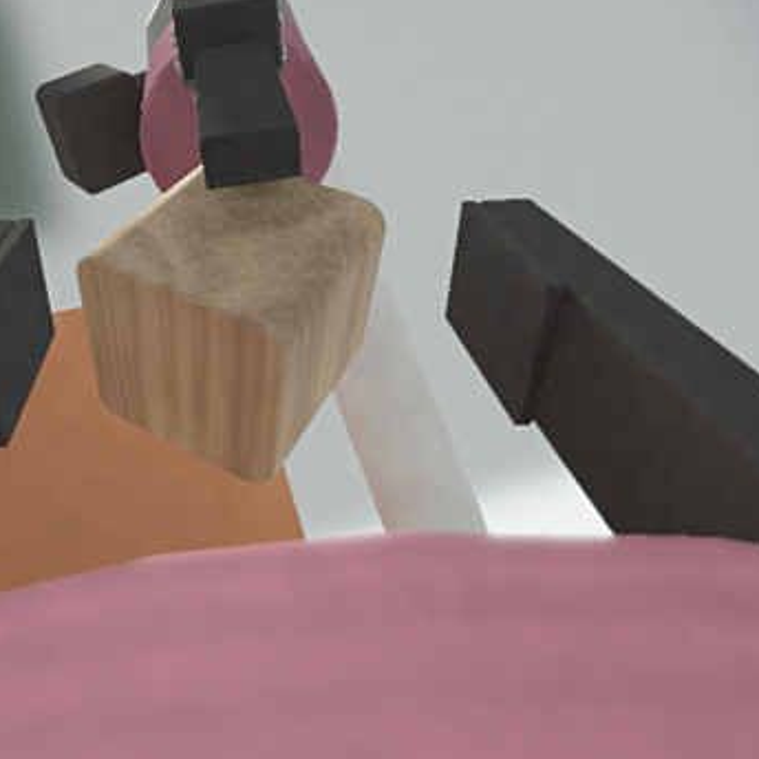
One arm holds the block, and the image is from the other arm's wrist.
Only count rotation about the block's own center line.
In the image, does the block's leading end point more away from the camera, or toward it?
Toward
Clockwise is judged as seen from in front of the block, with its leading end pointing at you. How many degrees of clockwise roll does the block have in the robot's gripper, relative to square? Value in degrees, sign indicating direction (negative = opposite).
+10
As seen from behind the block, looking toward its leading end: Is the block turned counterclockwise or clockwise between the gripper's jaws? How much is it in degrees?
Counterclockwise, 10°
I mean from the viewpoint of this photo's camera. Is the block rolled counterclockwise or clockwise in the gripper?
Clockwise
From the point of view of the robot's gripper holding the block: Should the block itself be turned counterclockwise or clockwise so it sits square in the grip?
Clockwise
